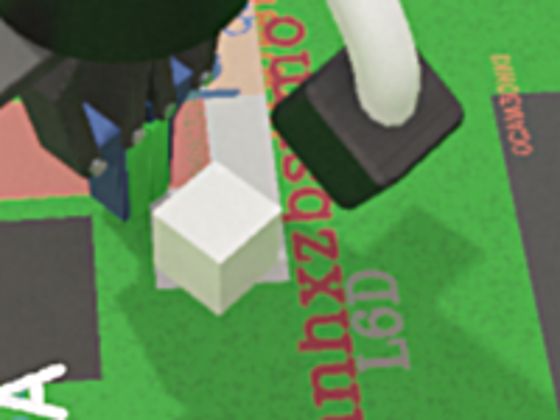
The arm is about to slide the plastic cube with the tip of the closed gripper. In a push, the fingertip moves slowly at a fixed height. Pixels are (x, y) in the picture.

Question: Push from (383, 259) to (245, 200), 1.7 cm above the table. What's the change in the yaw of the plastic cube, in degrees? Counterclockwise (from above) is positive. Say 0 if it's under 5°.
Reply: 47
